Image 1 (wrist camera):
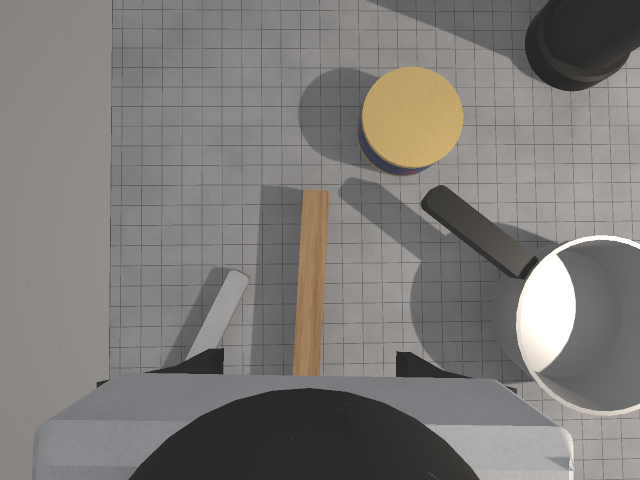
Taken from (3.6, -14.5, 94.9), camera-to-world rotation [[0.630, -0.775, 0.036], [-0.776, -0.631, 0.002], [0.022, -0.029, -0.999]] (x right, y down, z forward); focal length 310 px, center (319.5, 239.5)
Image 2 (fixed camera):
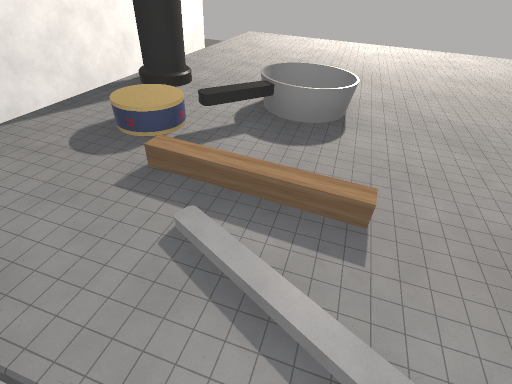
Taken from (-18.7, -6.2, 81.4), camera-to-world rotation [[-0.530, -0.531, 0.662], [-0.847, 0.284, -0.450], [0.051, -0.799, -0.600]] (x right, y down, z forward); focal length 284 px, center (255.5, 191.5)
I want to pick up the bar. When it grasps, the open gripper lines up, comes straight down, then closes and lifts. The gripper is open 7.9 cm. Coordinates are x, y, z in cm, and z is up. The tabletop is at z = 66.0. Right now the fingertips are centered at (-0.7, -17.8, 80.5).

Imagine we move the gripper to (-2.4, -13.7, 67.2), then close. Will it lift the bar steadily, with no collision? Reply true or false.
false

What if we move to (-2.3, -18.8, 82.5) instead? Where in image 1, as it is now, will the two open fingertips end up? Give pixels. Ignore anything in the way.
(200, 432) and (401, 434)

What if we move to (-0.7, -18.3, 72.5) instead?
(261, 327) and (371, 329)
